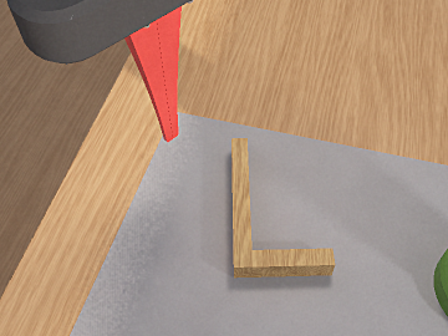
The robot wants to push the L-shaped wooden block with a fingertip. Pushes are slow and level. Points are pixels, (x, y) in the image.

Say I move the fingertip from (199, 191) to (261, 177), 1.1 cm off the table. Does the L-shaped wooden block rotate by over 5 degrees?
Yes
